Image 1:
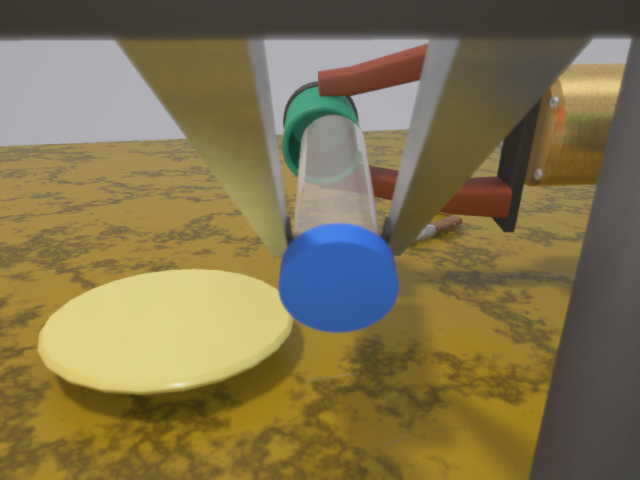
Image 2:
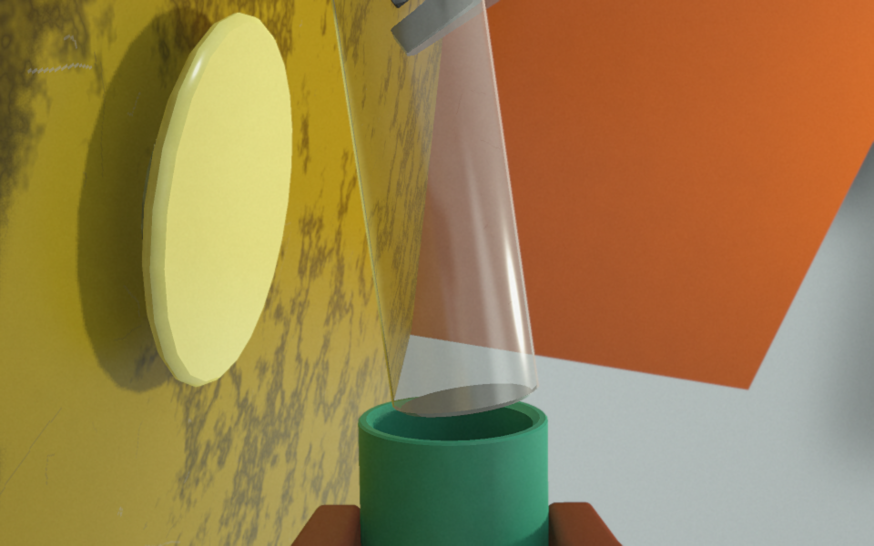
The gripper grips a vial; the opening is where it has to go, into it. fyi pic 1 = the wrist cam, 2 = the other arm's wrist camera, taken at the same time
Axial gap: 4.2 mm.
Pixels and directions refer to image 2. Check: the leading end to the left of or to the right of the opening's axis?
right
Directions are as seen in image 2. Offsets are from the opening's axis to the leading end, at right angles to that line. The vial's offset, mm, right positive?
2.6 mm
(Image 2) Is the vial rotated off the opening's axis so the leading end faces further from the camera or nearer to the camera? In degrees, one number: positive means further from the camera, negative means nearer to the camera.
-1
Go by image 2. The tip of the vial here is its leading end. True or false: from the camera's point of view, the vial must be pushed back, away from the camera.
True
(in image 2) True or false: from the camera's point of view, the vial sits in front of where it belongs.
True
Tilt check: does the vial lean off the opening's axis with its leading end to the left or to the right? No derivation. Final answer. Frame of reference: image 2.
right
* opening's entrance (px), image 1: [322, 147]
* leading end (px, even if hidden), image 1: [332, 144]
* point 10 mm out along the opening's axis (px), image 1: [323, 154]
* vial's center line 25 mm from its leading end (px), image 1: [333, 172]
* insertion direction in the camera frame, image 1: [-0.02, -0.46, 0.89]
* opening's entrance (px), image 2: [452, 415]
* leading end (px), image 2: [466, 399]
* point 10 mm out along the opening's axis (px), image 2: [452, 364]
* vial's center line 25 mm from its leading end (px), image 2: [446, 266]
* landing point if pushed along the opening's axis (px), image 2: [466, 421]
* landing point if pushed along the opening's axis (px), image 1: [332, 141]
